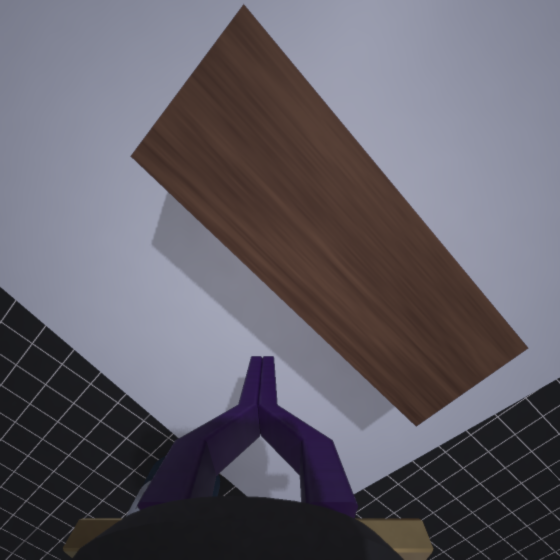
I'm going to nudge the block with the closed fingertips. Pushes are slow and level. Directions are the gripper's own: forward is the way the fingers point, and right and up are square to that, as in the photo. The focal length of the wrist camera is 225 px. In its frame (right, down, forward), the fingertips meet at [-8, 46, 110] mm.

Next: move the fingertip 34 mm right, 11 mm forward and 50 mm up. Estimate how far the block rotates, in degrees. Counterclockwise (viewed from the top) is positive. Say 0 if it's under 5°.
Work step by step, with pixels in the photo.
The push goes from [263, 372] to [337, 269].
In the photo, it goes mostly up.
The center of mass is at [338, 255]. Projected to the push's height, it's at [345, 259].
The push's line passes through the center of mass.
Pushing up, through the center of mass, slides it with almost no turn.
Answer: 0

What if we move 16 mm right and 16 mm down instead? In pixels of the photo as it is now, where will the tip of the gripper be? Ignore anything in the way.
[294, 394]
